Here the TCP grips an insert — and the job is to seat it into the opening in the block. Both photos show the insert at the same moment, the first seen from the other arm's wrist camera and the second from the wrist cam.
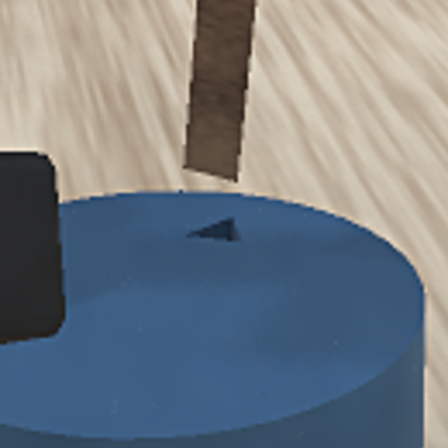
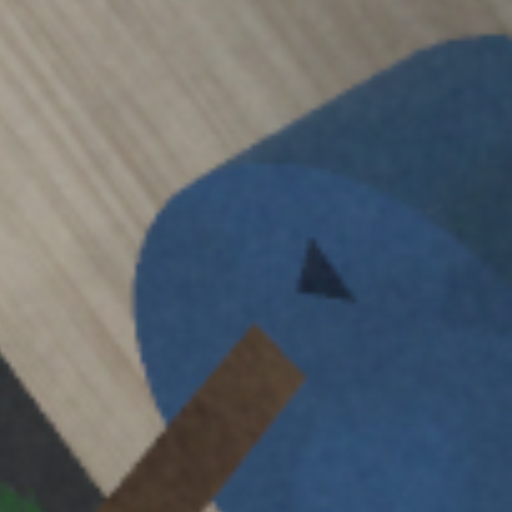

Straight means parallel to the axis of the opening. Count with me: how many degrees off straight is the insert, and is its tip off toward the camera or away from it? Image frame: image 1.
9 degrees, away from the camera.

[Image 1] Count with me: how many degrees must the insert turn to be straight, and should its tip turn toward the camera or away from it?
9 degrees, toward the camera.

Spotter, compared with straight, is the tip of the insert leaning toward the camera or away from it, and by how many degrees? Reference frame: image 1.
Away from the camera, 9°

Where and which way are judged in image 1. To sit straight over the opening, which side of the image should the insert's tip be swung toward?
Right

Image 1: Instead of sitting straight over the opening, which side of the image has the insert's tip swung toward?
Left

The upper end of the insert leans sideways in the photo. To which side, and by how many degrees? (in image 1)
Right, 6°

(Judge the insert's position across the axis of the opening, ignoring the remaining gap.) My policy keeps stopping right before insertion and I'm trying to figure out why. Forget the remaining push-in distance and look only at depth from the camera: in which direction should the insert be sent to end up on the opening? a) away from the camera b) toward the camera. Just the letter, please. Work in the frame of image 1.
a

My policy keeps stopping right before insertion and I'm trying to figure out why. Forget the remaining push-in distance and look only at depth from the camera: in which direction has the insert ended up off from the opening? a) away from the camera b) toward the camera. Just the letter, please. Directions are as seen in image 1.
b

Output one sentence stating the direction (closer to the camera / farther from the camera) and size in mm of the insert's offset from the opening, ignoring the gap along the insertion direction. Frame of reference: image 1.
The insert is 4.1 mm closer to the camera.
